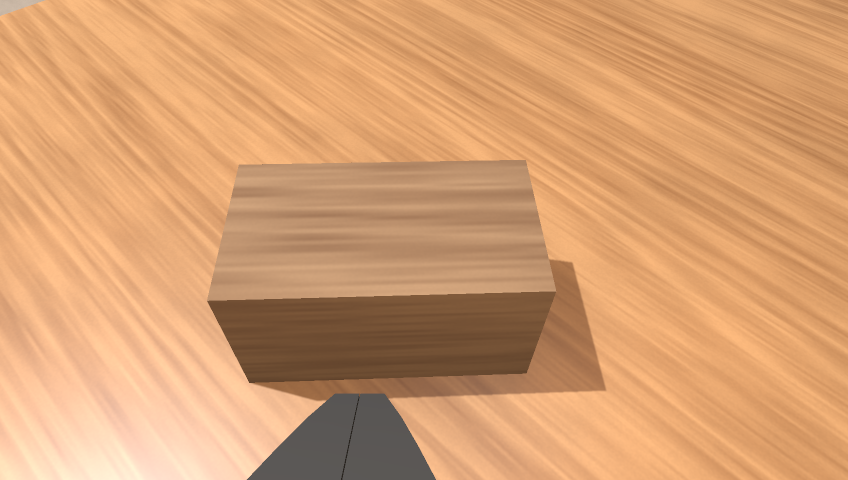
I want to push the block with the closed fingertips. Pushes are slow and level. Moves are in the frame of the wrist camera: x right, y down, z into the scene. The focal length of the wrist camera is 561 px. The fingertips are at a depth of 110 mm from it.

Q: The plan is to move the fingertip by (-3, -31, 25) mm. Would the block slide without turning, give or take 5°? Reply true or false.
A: false
